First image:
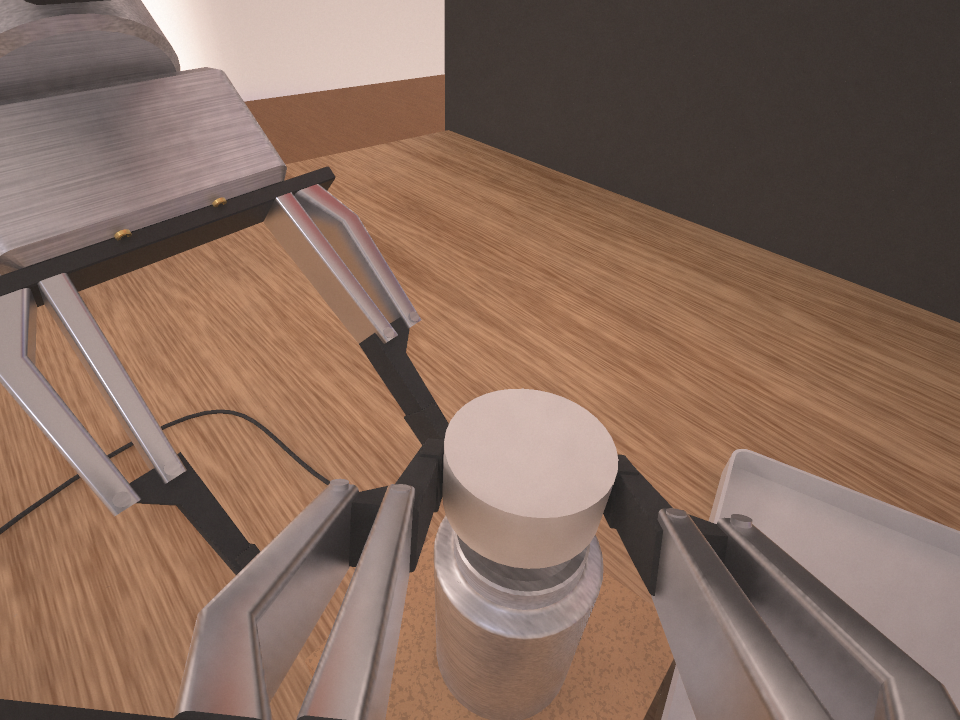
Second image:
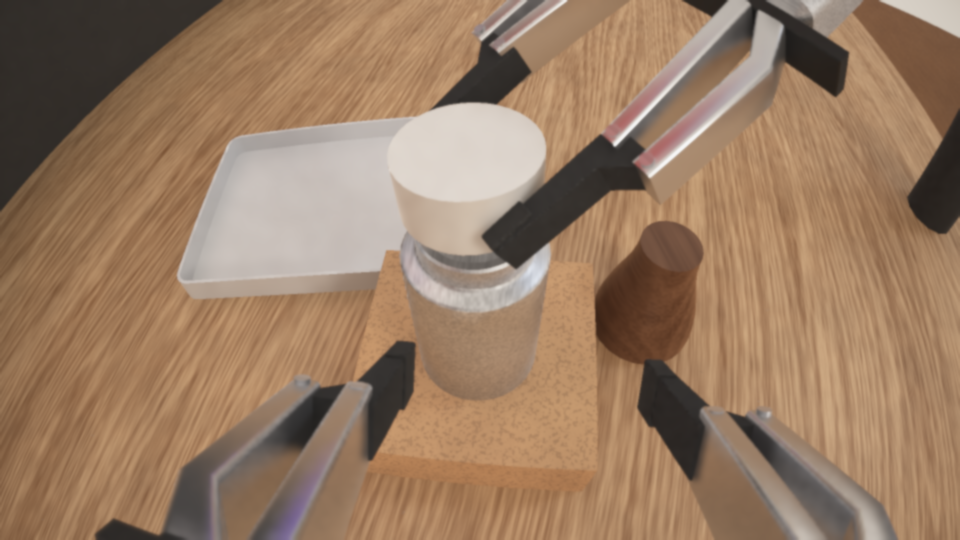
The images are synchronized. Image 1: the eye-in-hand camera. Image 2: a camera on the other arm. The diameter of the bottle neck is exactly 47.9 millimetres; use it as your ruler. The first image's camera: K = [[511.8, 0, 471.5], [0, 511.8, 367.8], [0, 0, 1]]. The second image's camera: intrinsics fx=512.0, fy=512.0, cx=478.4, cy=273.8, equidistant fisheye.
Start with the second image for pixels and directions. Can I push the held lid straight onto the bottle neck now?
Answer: No. Tilt the held lid's upper end 2 degrees right, pivoting on its bottom. Move the held lid 1 mm right and 2 mm away from the camera. Then push it straight on.
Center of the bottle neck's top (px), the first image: x=522, y=527
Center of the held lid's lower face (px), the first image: x=521, y=496
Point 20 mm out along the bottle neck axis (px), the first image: x=527, y=492
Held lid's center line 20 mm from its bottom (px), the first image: x=528, y=455
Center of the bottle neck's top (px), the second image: x=474, y=223
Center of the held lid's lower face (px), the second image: x=471, y=200
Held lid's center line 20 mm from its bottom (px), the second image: x=467, y=157
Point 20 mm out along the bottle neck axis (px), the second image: x=473, y=185
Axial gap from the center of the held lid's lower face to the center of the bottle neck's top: 15 mm
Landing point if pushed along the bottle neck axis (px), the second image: x=472, y=228
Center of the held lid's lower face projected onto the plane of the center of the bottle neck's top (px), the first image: x=517, y=522
